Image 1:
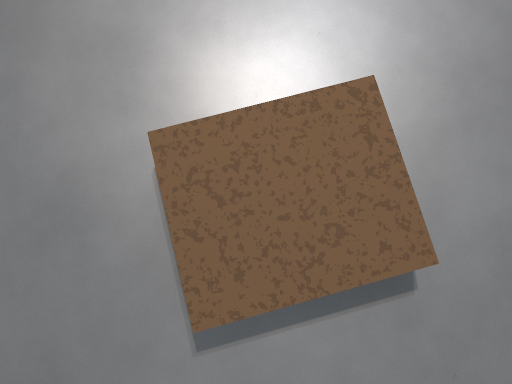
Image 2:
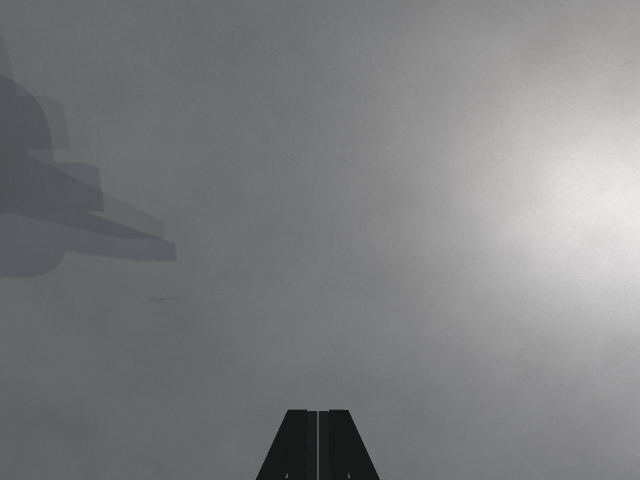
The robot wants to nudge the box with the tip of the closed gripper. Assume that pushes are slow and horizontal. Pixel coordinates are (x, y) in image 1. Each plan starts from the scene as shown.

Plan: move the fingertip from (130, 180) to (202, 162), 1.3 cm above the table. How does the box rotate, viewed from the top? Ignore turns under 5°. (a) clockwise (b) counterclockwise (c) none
a

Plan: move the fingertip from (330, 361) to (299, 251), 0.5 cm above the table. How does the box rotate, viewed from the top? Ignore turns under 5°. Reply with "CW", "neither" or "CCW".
neither

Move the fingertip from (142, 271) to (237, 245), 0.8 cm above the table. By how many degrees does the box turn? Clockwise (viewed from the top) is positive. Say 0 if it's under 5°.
-6

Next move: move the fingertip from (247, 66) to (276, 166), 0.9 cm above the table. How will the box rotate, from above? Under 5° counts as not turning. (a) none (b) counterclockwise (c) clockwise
a

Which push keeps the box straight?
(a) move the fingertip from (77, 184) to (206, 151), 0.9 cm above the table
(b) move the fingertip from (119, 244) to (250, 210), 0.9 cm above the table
(b)

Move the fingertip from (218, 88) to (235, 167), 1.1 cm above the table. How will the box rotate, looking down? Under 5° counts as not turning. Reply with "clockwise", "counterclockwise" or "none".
counterclockwise

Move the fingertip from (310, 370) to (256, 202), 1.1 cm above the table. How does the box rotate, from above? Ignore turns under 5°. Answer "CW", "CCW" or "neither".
CW

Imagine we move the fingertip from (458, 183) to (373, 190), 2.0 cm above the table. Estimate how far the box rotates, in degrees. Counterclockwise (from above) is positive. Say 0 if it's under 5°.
0

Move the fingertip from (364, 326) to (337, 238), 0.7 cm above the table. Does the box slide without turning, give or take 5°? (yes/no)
no

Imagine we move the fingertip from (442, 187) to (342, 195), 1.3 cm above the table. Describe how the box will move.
It slides along with almost no turn.
